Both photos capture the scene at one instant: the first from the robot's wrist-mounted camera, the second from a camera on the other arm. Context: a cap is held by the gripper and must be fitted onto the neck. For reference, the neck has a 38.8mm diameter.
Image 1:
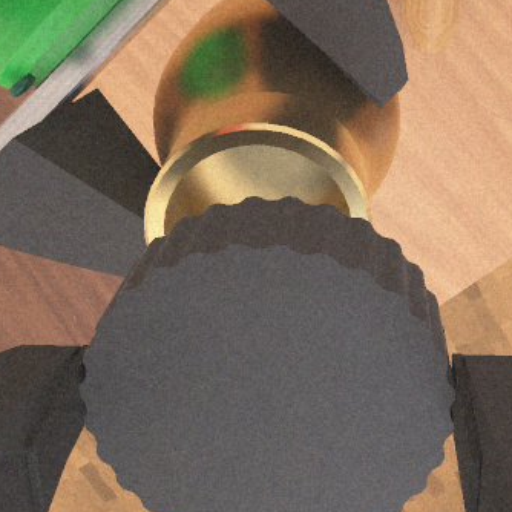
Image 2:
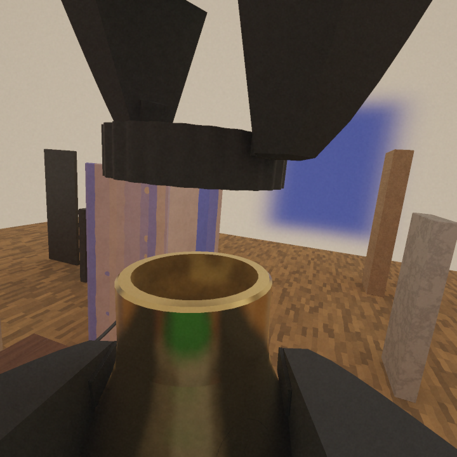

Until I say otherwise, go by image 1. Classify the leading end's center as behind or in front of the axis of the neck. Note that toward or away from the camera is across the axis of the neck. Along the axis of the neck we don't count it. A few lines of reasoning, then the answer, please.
Image 1: leading end at [278, 344], neck at [258, 231]
Image 2: leading end at [197, 180], neck at [196, 271]
Let g be the gap along the axis, d the offset away from image 1's camera, and s the offset to the right in image 1
s ≈ 5.3 mm
In image 1 it looks 14.2 mm out along the axis: 0.52 g + 0.85 d - 0.04 s = 14.2
In image 2 it looks 23.8 mm out along the axis: 0.94 g + 0.17 d + 0.31 s = 23.8
Solving: g = 23.1 mm, d = 2.9 mm
Final answer: Behind
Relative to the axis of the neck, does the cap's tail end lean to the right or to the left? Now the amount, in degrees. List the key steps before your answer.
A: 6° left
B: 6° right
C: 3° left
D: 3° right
Leading end at [278, 344]
10 mm back along its center line: [268, 402]
If it were straight, that would be at [273, 403]
The difference has a component of 5.1 px to the left
At about 8.26 px/mm, that's 5.1 / 8.26 = 0.6 mm
Its tail end leans asin(0.6 / 10) = 3° that way, so its leading end points to the right
Final answer: C
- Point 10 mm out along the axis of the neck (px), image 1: [252, 266]
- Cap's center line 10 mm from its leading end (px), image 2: [199, 140]
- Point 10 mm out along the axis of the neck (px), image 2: [196, 233]
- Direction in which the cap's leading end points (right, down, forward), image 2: [-0.08, 0.97, 0.22]
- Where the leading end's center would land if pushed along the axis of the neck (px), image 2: [195, 264]
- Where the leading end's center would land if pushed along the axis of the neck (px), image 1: [287, 248]
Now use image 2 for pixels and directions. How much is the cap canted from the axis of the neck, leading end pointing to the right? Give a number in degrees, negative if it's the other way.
-2
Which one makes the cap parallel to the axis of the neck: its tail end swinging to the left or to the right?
Left
